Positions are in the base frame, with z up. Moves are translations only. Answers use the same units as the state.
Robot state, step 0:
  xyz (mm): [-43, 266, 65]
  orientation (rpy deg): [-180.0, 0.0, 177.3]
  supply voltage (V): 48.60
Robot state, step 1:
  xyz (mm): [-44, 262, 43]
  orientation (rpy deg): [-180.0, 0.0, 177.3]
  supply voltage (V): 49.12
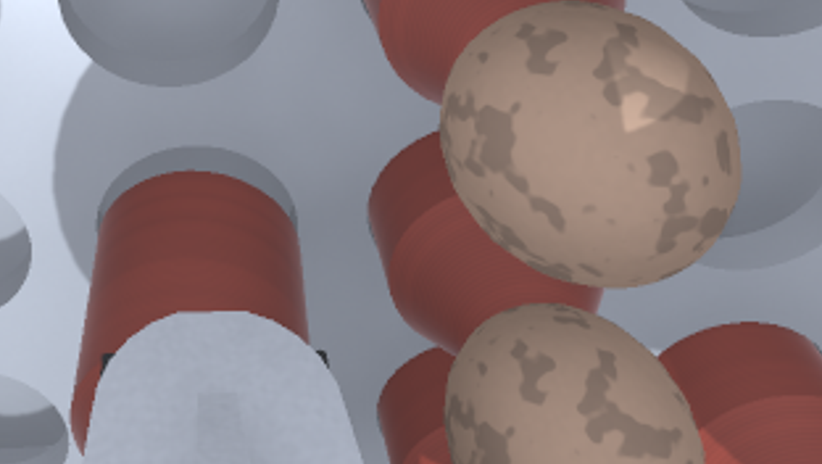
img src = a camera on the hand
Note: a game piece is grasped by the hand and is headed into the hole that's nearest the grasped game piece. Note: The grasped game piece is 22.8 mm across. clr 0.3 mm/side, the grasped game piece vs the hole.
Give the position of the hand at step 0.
[-43, 266, 65]

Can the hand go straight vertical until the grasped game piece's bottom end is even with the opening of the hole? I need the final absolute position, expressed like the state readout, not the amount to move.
[-44, 262, 40]

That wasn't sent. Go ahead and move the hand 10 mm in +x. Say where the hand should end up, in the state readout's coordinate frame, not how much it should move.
[-34, 262, 43]
